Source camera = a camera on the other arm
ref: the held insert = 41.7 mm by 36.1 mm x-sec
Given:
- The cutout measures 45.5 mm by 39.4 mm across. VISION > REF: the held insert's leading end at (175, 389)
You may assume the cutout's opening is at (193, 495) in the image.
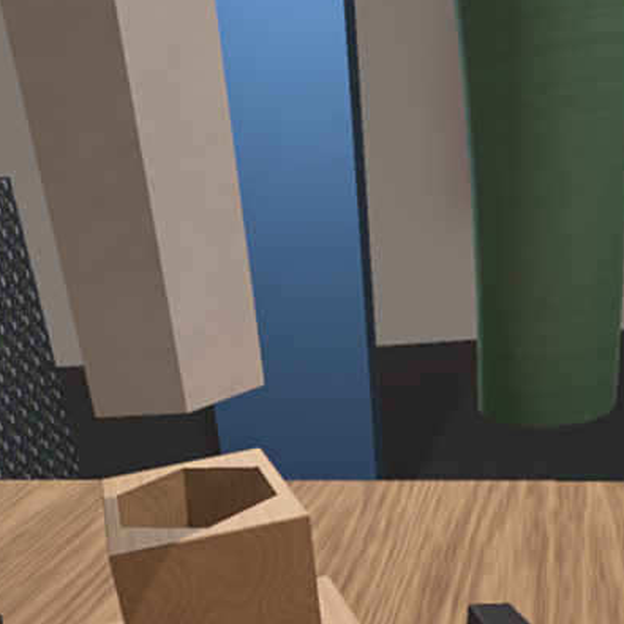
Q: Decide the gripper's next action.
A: Move the held insert 16.1 mm away from the camera. Then push it straight in.
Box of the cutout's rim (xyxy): [117, 466, 275, 528]
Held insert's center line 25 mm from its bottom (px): (153, 271)
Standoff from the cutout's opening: 31.7 mm
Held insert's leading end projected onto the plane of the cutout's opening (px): (198, 519)
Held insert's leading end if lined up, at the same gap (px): (172, 374)
